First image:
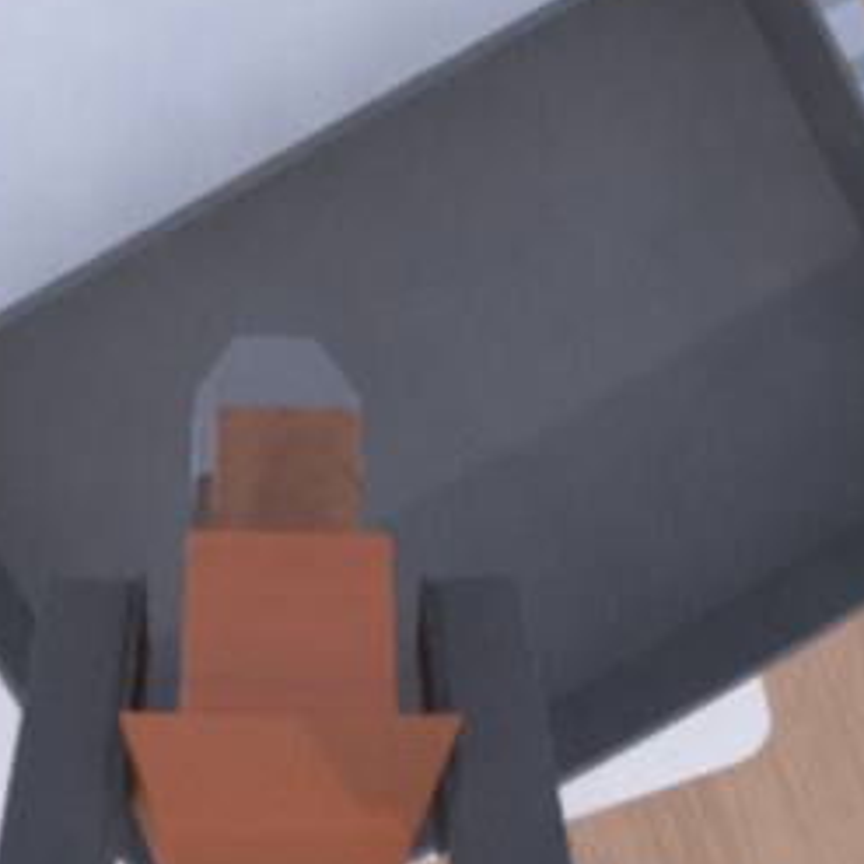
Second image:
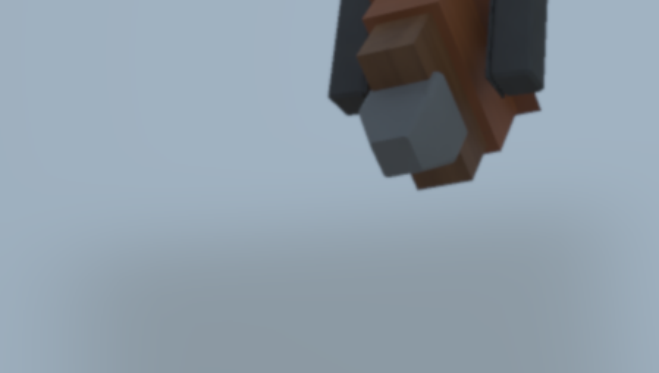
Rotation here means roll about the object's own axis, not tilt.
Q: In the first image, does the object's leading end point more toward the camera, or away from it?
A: Away

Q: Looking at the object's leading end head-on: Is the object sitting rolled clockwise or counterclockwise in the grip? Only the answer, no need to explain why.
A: Counterclockwise
